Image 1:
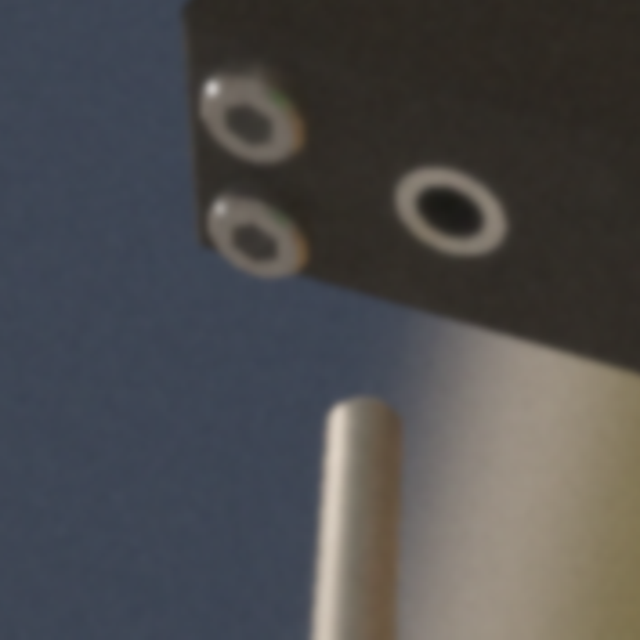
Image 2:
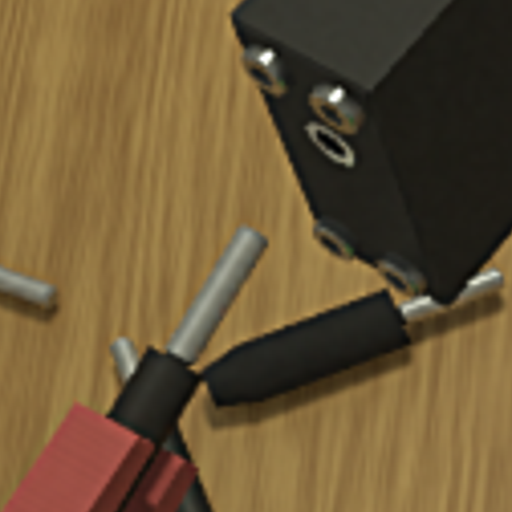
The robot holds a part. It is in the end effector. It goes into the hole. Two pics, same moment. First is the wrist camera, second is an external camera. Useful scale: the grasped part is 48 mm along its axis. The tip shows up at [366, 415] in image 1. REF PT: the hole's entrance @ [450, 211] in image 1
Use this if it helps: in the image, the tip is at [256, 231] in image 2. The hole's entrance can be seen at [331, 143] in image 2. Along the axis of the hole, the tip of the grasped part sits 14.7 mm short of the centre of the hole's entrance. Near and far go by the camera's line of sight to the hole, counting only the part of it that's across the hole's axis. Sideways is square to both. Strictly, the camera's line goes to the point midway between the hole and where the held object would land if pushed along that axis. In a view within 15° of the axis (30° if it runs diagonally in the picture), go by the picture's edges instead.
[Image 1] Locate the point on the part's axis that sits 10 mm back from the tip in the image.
[357, 598]

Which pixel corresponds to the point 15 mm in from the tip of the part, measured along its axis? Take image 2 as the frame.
[190, 339]

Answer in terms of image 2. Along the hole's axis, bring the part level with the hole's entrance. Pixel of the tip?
[333, 144]

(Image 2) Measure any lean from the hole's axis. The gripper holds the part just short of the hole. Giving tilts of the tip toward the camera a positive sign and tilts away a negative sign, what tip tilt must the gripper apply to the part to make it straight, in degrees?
-15°

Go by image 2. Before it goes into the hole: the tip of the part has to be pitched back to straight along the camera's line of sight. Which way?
Away from the lens

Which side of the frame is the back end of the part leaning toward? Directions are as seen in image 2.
Right

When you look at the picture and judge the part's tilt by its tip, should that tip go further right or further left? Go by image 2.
The tip should go further right.

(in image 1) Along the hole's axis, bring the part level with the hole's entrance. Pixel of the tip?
[450, 208]

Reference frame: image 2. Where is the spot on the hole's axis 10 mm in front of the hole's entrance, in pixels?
[279, 202]
